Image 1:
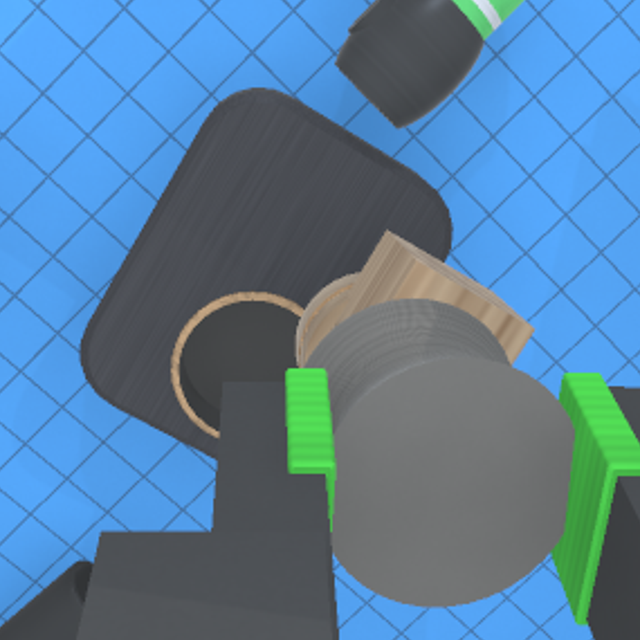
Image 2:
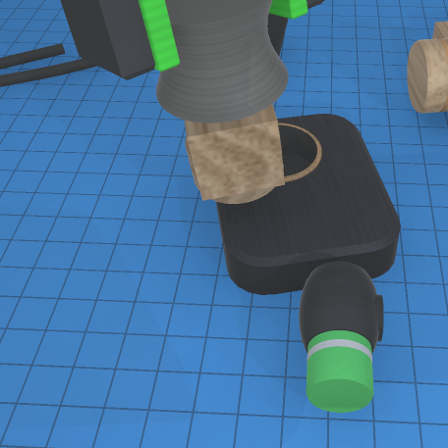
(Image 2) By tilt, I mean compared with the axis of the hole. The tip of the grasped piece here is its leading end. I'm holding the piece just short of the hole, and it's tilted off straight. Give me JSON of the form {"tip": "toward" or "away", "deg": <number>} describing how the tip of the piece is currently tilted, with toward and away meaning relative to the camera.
{"tip": "away", "deg": 2}

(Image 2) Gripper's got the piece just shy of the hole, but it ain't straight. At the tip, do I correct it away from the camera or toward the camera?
Toward

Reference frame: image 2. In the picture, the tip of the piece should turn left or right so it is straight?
left

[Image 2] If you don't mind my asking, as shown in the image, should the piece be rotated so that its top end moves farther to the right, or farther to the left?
Its top end should move 5° farther to the right.

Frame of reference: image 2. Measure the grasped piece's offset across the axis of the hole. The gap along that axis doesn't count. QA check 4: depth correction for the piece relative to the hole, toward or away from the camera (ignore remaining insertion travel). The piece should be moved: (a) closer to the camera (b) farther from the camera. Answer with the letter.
b

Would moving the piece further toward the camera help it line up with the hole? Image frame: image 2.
No

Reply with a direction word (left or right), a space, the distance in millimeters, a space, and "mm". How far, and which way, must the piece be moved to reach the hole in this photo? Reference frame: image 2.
right 12.0 mm

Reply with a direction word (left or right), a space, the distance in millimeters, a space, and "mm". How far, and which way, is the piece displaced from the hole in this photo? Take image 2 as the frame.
left 12.0 mm

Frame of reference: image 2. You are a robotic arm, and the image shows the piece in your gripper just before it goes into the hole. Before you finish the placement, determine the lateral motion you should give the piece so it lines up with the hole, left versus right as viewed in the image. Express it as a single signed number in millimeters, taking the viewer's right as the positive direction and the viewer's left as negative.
+12.0 mm
